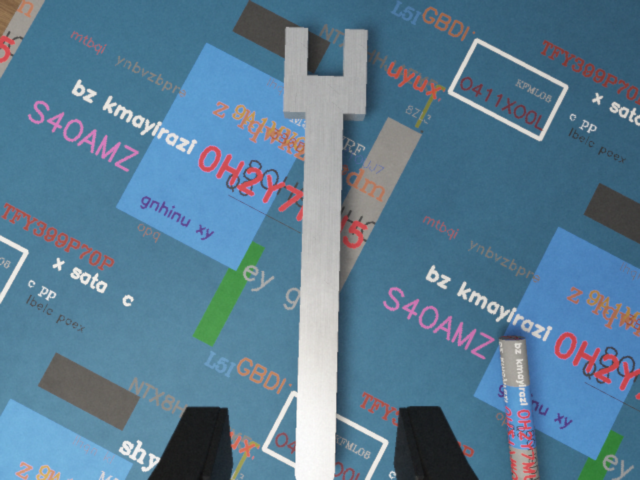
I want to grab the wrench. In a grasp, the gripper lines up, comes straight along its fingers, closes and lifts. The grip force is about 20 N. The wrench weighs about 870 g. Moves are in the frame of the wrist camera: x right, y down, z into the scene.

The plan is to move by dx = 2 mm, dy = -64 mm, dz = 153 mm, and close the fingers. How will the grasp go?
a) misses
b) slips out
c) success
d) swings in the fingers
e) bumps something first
c

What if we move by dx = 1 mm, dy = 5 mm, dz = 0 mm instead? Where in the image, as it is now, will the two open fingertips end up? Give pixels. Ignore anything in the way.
(233, 452) and (398, 452)
